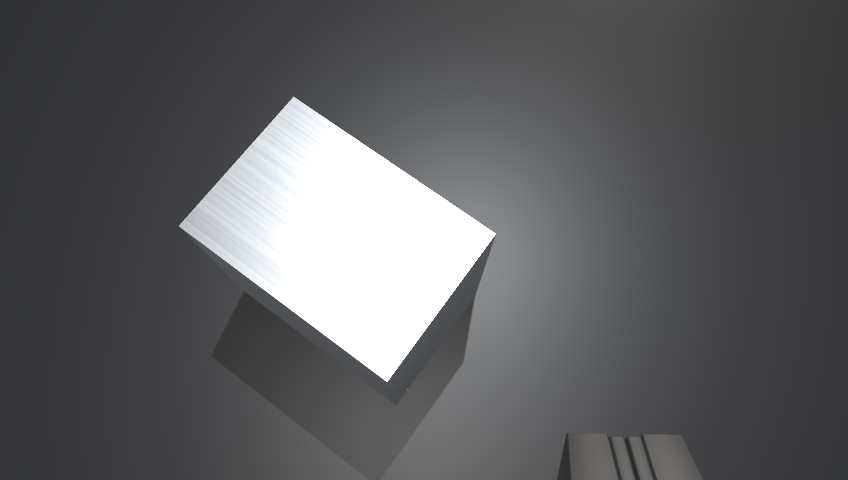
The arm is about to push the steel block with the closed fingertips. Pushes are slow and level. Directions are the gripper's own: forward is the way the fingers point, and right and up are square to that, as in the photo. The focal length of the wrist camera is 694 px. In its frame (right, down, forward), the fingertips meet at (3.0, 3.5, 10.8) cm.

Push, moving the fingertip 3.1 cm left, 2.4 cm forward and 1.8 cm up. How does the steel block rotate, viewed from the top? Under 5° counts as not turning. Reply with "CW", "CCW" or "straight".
CCW

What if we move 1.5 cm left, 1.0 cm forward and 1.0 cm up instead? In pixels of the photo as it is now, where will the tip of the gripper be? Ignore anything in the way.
(519, 367)
